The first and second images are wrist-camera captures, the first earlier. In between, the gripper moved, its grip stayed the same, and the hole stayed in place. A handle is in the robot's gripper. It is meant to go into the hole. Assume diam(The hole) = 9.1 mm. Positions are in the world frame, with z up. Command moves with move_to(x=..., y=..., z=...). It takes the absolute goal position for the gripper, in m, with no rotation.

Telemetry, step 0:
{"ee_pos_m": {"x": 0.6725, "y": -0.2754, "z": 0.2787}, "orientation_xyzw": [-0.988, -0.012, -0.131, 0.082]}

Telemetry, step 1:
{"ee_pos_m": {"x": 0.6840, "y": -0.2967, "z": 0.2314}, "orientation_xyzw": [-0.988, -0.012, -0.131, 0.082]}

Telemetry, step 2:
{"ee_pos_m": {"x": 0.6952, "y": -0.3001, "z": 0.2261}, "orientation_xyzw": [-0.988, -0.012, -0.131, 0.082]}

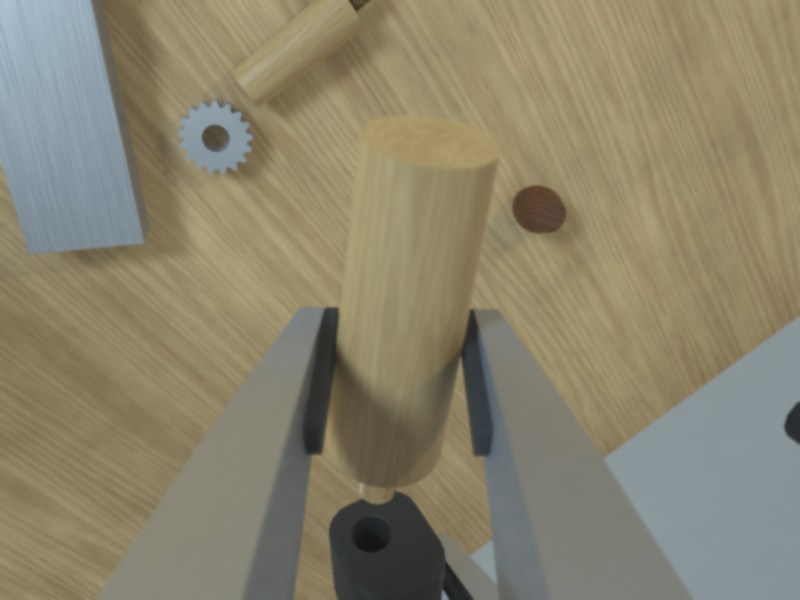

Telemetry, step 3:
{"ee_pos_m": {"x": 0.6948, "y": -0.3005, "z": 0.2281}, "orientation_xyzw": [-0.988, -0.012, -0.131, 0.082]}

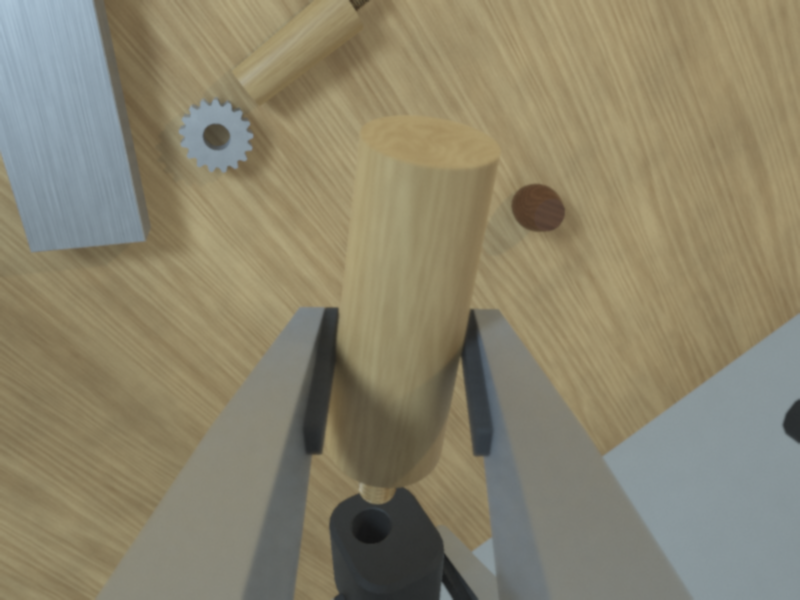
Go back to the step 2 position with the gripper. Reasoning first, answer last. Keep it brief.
Now at {"x": 0.6948, "y": -0.3005, "z": 0.2281}
Move by {"x": 0.0004, "y": 0.0004, "z": -0.0020}
x: 0.6948 + 0.0004 = 0.6952
y: -0.3005 + 0.0004 = -0.3001
z: 0.2281 - 0.0020 = 0.2261
So: move_to(x=0.6952, y=-0.3001, z=0.2261)
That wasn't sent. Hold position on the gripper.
move_to(x=0.6948, y=-0.3005, z=0.2281)
